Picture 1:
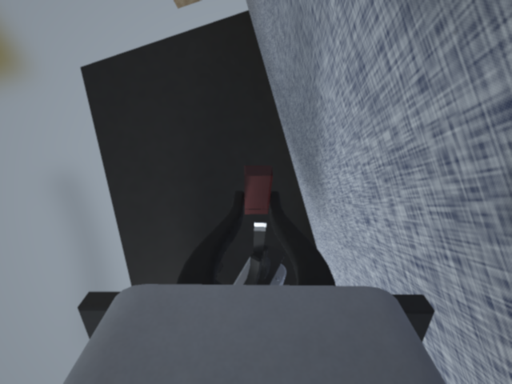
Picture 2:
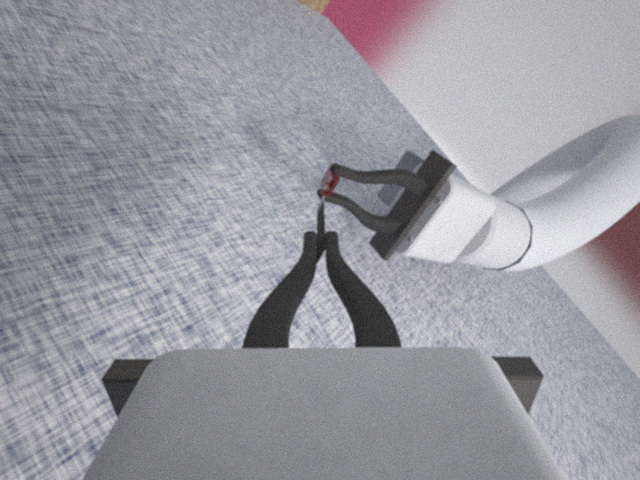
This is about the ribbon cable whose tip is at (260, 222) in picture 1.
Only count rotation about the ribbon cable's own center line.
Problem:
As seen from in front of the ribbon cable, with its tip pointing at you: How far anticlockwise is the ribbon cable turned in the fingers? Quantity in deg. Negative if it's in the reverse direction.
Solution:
+27

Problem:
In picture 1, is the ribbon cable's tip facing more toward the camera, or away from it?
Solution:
toward
